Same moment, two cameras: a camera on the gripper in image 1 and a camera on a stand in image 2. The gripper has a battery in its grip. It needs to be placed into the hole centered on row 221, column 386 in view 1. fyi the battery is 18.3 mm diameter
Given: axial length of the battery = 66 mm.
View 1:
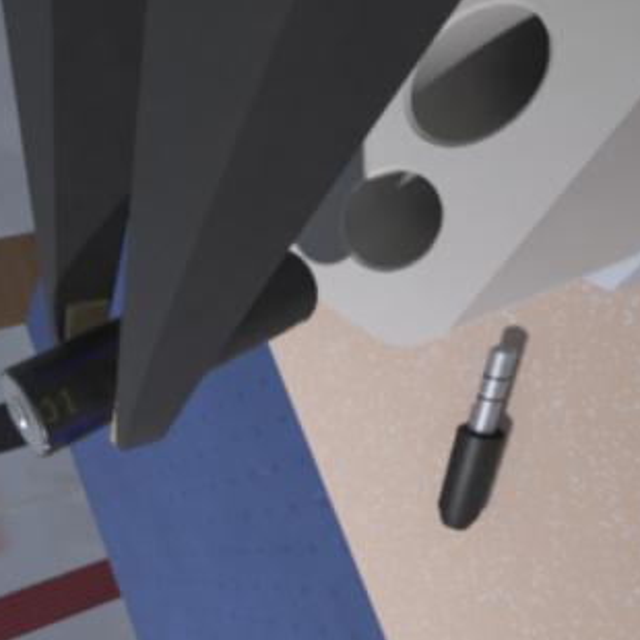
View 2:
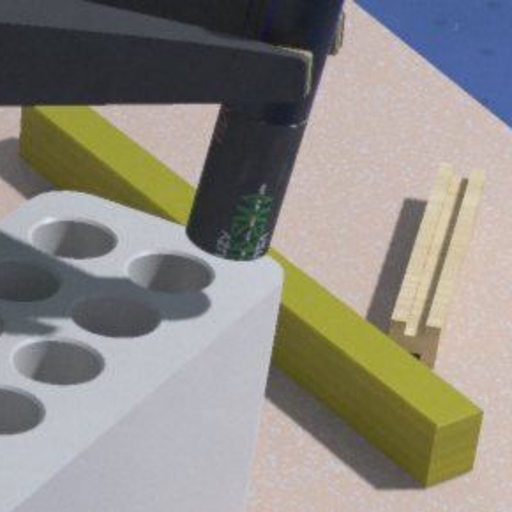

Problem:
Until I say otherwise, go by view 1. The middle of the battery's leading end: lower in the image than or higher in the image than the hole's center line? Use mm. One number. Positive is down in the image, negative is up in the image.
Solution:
6.5
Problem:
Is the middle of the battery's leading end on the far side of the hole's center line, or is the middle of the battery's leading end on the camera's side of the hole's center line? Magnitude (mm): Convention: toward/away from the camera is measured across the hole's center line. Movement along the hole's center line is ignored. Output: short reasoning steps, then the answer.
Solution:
View 1: tip at [281, 287], hole at [386, 221]
View 2: tip at [226, 241], hole at [169, 271]
Let g be the gap along the axis, d the offset away from view 1's camera, and s the offset downward in view 1
s ≈ 6.5 mm
In view 1 it looks 19.8 mm out along the axis: 0.57 g + 0.82 d - 0.04 s = 19.8
In view 2 it looks 7.8 mm out along the axis: 0.88 g - 0.44 d + 0.17 s = 7.8
Solving: g = 14.7 mm, d = 14.2 mm
Answer: Far side, 14.2 mm
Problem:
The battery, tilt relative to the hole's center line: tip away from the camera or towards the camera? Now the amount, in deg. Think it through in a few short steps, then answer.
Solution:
Tip at [281, 287]
50 mm back along its center line: [89, 381]
If it were straight, that would be at [81, 351]
The difference has a component of 3.1 px away from the camera
At about 2.2 px/mm, that's 3.1 / 2.2 = 1.4 mm
Its tail end leans asin(1.4 / 50) = 2° that way, so its tip points towards the camera
Answer: Towards, 2 degrees
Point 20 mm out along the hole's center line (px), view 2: [180, 189]
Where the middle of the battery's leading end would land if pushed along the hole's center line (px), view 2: [217, 301]
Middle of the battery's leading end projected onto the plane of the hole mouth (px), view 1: [330, 271]
